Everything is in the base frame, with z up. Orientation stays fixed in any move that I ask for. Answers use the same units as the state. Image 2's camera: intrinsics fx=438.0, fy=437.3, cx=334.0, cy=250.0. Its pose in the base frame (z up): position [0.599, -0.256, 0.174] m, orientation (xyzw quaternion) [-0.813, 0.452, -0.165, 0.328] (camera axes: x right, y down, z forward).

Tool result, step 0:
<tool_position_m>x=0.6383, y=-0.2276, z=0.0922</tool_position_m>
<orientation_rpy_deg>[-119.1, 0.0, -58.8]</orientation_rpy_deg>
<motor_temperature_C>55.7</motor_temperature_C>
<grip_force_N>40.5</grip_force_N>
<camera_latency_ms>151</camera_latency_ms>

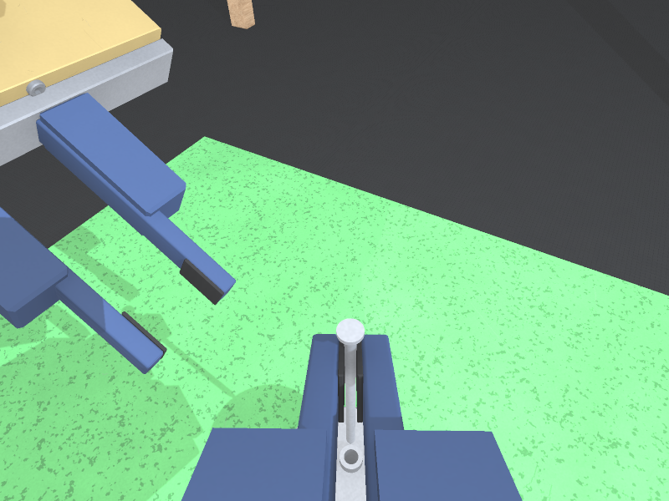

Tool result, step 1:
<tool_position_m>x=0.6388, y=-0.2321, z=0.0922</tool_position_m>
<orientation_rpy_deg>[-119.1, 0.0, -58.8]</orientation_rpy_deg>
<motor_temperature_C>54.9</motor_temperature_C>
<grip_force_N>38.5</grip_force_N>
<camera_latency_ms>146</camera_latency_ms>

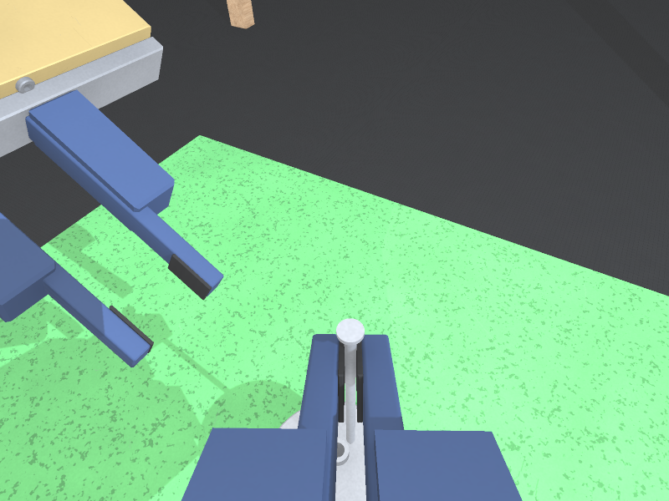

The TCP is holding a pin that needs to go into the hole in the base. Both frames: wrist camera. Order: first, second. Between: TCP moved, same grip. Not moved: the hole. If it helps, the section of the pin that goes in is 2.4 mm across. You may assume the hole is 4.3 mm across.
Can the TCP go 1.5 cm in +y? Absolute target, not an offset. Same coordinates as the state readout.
x=0.6388, y=-0.2171, z=0.0922
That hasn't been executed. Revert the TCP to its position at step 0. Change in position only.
x=-0.0005, y=0.0045, z=0.0000
